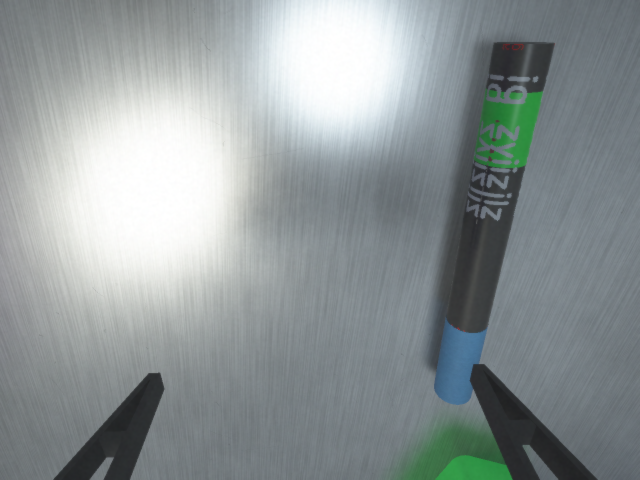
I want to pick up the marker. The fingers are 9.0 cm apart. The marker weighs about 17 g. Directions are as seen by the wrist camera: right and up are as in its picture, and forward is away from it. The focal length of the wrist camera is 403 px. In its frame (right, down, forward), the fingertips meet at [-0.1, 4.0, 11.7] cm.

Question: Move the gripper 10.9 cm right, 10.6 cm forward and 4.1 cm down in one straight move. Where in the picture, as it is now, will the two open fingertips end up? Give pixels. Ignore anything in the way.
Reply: [435, 388] and [596, 384]

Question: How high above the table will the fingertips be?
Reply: -2.2 cm

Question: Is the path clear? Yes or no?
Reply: No

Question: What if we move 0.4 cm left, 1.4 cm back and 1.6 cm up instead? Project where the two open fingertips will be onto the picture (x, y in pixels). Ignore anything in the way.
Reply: [125, 337] and [475, 328]

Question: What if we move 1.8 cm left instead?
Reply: [98, 380] and [408, 372]

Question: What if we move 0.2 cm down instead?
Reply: [162, 389] and [471, 380]

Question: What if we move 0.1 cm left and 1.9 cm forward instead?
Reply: [181, 361] and [448, 354]

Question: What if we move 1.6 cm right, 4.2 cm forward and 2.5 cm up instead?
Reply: [245, 279] and [472, 273]

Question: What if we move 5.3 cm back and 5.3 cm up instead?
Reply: [29, 159] and [596, 148]

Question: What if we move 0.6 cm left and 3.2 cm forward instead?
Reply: [178, 350] and [422, 344]
